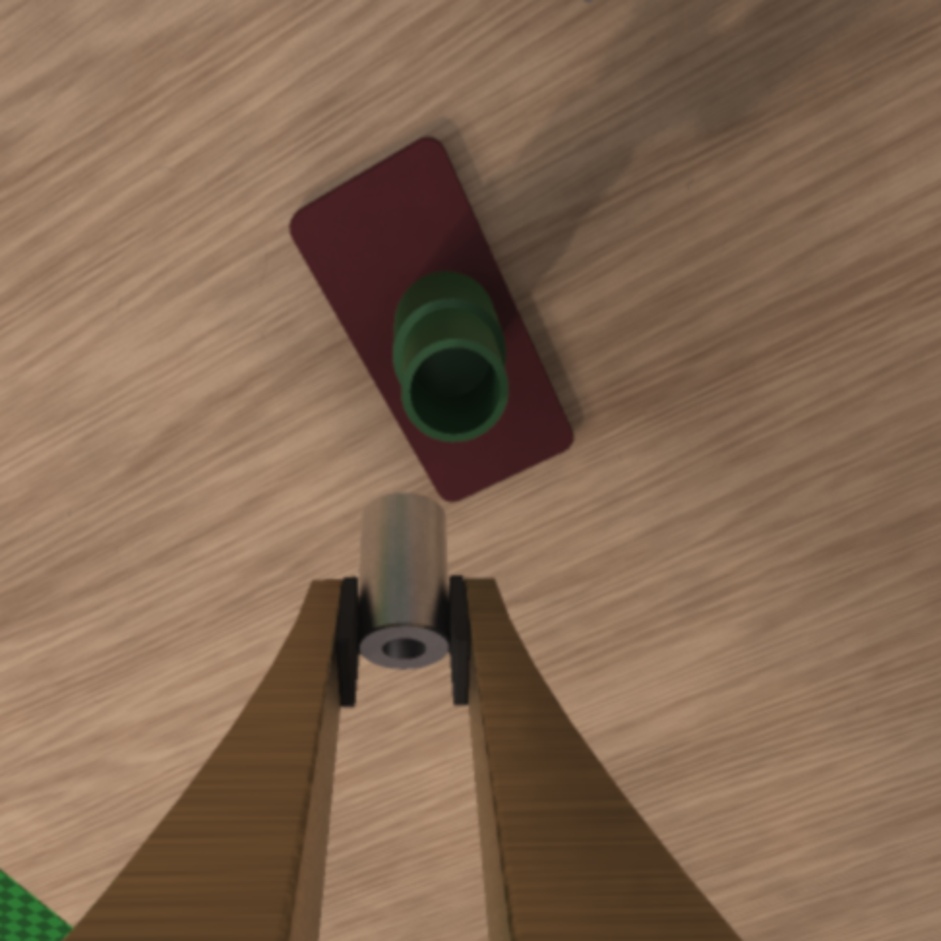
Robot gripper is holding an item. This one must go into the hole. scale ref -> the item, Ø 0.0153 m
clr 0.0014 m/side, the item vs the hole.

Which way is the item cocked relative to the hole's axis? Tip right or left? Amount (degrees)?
Right, 1°
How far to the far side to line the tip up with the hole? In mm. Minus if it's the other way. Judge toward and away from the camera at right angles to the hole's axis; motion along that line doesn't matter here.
-13.3
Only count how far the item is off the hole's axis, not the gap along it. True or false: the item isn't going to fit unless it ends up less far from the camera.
True
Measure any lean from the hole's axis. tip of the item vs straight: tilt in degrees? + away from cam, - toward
-24°
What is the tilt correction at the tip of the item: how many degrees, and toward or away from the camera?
24° away from the camera
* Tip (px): (403, 519)
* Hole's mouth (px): (455, 392)
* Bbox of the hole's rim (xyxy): [410, 347, 500, 434]
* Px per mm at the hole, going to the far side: 4.8
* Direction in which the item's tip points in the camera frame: [-0.02, -0.82, 0.57]
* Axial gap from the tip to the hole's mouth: 27.5 mm
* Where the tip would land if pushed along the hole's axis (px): (404, 456)
